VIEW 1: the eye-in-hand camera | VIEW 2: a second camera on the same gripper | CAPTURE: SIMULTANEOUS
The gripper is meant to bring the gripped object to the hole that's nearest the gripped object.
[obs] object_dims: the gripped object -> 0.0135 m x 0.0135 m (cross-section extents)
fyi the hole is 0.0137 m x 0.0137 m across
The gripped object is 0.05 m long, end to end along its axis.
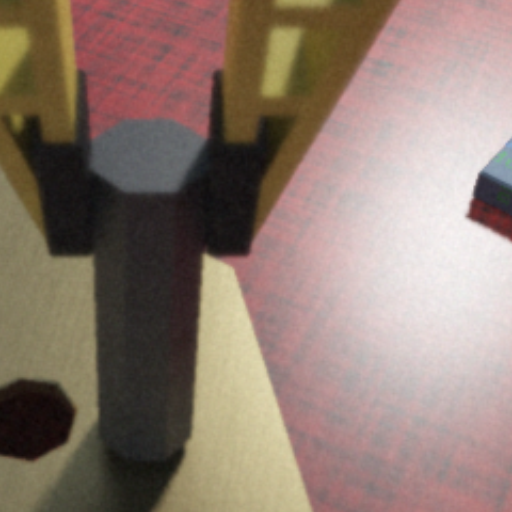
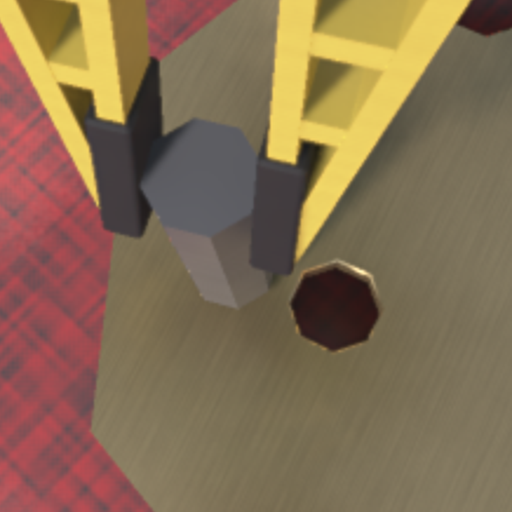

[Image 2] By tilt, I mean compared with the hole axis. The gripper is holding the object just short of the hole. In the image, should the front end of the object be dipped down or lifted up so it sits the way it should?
down
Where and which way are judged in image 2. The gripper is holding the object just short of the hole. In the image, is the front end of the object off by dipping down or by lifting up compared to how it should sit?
up
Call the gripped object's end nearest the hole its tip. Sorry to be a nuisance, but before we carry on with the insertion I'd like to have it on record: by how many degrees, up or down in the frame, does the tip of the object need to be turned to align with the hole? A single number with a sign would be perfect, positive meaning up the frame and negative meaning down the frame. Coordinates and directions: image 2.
-4°
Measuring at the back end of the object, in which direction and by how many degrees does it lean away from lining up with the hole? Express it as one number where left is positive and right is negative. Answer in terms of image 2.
+2°
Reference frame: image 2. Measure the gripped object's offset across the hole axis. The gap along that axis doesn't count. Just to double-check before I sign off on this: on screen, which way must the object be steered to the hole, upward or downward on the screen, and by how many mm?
Downward, 6.7 mm
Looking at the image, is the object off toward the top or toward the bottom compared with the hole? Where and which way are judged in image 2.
It's off toward the top of the image.
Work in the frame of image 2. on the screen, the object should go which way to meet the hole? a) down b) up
a
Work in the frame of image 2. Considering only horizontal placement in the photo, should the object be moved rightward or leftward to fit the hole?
It should be moved rightward.
